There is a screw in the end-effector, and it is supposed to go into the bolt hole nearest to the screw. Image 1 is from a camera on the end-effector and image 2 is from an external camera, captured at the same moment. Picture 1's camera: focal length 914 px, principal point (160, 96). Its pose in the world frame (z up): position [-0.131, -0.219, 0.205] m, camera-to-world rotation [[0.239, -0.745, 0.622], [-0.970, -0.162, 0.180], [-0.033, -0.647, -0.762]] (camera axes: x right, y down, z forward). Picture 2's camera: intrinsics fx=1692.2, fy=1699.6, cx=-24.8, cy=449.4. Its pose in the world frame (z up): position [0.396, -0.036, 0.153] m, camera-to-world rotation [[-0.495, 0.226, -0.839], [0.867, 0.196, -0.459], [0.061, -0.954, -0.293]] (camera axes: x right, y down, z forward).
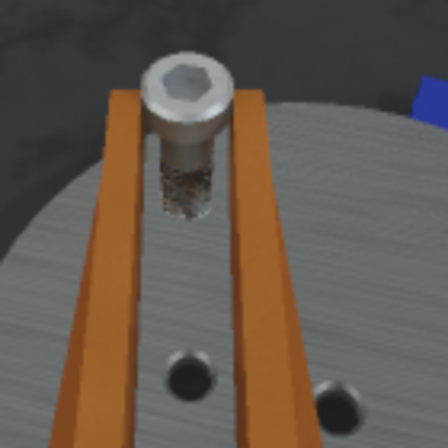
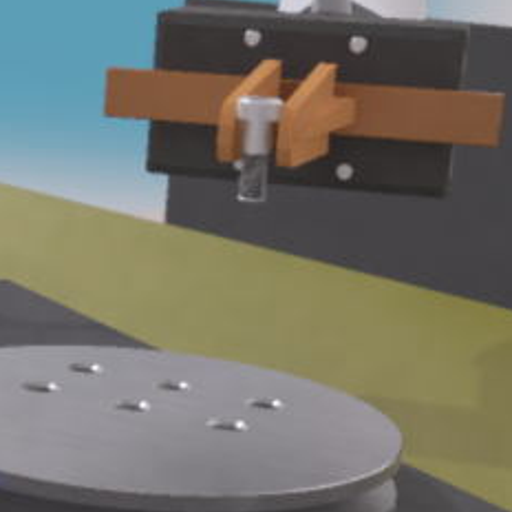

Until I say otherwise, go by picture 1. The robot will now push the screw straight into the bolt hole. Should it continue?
Yes. It's lined up and straight, so push it straight in.
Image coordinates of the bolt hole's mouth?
(189, 375)
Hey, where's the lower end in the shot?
(186, 200)
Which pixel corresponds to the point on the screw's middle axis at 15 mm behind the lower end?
(186, 141)
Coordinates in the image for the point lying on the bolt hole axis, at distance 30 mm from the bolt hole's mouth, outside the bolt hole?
(188, 308)
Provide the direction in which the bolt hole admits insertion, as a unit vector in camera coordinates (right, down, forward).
[0.03, 0.65, 0.76]
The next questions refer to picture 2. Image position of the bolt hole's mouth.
(226, 425)
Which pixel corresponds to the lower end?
(251, 199)
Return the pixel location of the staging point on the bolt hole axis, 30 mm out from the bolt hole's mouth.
(237, 323)
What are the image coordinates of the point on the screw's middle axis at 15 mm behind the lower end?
(256, 144)
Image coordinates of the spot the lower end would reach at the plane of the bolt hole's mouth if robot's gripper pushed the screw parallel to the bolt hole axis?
(226, 425)
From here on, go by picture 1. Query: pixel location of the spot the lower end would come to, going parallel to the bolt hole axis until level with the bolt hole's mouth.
(189, 375)
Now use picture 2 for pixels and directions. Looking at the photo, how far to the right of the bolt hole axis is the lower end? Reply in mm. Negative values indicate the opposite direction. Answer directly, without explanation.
0.0
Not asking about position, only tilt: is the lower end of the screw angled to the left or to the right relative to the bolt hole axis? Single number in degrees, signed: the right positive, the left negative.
1
